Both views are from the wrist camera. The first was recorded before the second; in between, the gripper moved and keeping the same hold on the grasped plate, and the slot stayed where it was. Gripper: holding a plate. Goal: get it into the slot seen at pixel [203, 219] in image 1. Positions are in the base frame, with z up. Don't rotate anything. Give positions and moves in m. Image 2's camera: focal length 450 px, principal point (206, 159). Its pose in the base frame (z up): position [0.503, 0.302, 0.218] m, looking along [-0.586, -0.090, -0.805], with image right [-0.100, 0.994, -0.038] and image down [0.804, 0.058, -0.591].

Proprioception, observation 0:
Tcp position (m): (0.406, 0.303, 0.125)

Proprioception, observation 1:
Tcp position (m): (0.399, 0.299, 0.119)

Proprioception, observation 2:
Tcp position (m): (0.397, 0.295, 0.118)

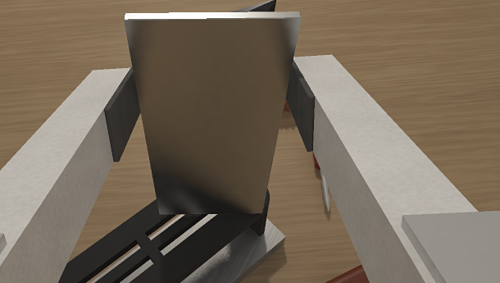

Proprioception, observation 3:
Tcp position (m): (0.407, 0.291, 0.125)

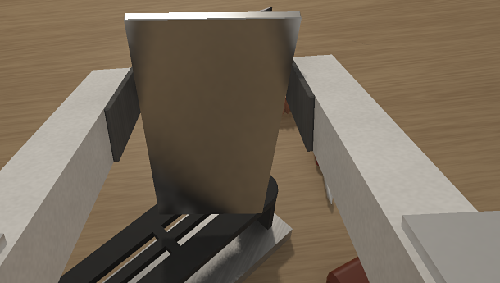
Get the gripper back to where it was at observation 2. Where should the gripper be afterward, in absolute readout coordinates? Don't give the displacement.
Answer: (0.397, 0.295, 0.118)
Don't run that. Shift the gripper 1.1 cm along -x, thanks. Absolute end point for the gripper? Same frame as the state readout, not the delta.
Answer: (0.396, 0.291, 0.125)
